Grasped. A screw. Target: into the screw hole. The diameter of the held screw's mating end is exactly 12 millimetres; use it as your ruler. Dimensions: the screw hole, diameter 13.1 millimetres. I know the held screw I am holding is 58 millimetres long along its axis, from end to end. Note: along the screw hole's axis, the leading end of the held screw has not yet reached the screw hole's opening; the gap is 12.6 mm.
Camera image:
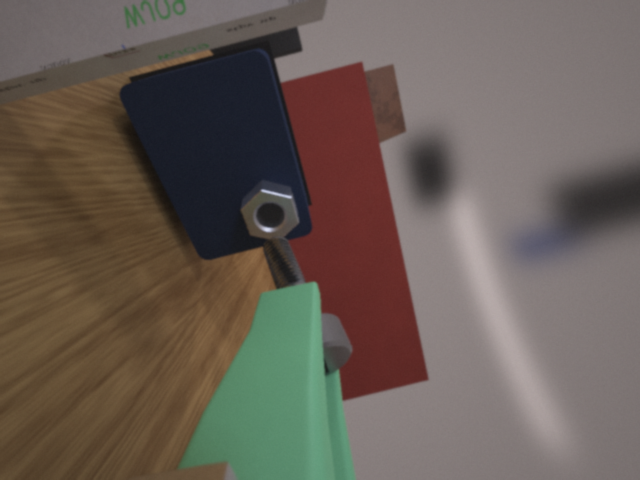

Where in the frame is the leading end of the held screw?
(275, 245)
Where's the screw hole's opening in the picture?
(270, 216)
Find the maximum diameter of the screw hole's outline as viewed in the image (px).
29 px
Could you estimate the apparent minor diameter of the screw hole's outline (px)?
25 px
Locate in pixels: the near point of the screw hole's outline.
(270, 203)
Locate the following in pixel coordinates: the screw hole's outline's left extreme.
(256, 216)
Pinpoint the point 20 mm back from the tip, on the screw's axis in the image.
(288, 278)
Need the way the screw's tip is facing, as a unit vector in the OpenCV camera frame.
[-0.35, -0.65, 0.67]
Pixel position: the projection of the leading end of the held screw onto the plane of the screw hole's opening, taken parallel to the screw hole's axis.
(275, 232)
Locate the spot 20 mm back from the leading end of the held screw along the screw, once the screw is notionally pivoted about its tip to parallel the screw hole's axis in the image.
(275, 272)
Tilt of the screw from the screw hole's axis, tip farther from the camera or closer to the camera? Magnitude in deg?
Closer, 11.9 degrees
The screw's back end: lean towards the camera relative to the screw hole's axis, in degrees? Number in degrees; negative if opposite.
-11.9
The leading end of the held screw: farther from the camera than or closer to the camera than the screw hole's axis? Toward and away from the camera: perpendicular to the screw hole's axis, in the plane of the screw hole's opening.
Farther
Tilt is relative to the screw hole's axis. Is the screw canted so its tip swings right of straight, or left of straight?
Left
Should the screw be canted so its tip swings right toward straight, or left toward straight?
Right
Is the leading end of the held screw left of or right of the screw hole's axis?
Right
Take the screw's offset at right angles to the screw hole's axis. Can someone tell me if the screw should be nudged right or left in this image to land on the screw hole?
It should be nudged left.
